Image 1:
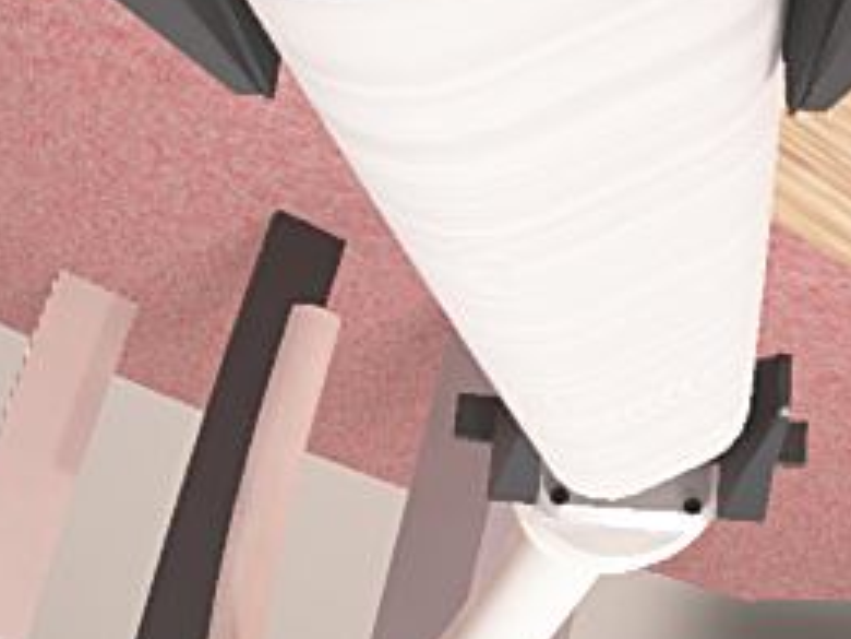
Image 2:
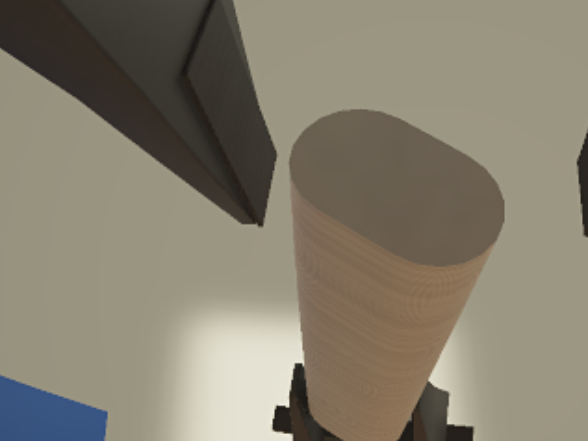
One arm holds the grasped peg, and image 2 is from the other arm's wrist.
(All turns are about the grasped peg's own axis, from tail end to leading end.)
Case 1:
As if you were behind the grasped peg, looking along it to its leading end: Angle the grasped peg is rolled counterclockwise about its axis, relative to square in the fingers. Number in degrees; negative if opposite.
+25
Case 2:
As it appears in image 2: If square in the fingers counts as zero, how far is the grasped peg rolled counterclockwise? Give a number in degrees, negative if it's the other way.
-25
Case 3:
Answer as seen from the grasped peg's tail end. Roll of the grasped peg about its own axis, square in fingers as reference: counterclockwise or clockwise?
counterclockwise
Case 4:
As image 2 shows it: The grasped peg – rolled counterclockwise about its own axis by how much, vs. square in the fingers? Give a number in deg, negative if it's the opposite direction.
-25
